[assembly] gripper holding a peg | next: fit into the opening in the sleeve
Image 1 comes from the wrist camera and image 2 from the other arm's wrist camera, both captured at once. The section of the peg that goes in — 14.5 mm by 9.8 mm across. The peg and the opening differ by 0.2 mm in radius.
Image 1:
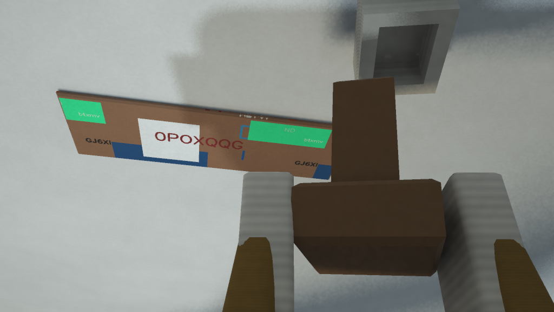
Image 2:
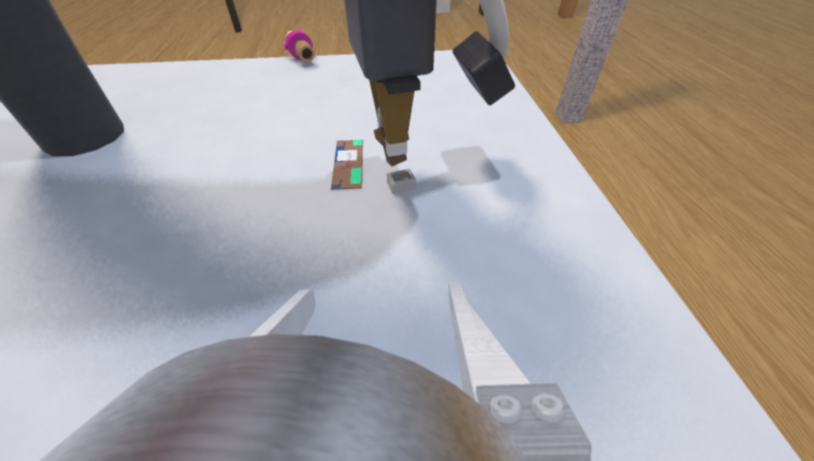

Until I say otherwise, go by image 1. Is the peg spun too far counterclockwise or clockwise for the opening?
Counterclockwise

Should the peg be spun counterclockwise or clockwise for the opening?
Clockwise

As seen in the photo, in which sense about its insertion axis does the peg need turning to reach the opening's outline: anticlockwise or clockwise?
clockwise

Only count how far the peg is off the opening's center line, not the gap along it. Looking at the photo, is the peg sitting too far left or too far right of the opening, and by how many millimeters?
Too far left, 7.6 mm

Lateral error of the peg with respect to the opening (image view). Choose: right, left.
Left

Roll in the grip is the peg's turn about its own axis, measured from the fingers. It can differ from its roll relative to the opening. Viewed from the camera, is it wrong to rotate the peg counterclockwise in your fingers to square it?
Yes

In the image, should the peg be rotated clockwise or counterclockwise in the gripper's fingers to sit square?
clockwise

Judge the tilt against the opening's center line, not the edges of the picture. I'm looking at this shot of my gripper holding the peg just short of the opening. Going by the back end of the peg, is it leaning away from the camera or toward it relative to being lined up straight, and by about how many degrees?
Away from the camera, 7°

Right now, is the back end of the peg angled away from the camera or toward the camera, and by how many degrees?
Away from the camera, 7 degrees

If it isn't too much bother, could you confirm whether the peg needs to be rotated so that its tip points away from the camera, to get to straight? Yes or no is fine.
Yes

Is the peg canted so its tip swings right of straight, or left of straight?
Right

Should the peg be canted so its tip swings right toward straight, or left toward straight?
Left

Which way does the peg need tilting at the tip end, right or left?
Left
